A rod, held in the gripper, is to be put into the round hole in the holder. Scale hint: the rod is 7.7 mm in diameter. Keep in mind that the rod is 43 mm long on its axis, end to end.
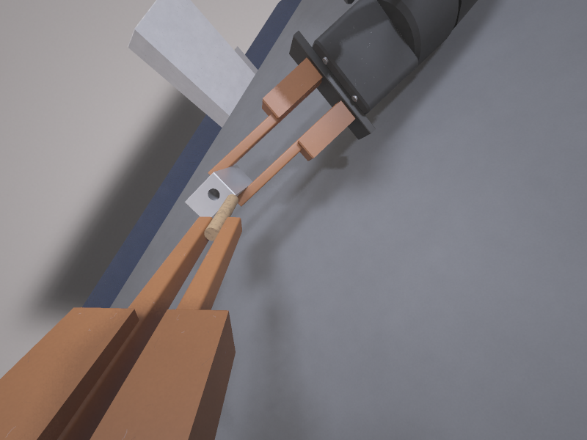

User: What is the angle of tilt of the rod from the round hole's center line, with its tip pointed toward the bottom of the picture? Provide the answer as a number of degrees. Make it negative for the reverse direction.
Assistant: -11

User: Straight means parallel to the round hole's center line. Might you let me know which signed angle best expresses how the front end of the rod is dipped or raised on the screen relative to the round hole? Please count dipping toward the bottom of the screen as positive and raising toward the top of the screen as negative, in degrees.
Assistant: -11°

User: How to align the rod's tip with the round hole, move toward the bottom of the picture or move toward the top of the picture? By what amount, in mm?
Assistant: 3.1 mm up

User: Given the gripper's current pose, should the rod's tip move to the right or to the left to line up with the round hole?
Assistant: Left

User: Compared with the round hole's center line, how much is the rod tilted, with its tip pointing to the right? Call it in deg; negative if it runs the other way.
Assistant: -3
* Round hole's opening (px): x=213, y=194
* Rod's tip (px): x=232, y=199
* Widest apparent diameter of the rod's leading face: 12 px
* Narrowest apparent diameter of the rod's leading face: 10 px
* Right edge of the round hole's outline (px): x=219, y=194
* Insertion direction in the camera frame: [0.06, -0.30, 0.95]
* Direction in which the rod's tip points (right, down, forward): [0.02, -0.47, 0.88]
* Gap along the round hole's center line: 0.9 mm
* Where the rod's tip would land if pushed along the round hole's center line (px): x=233, y=199
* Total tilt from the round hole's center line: 11°
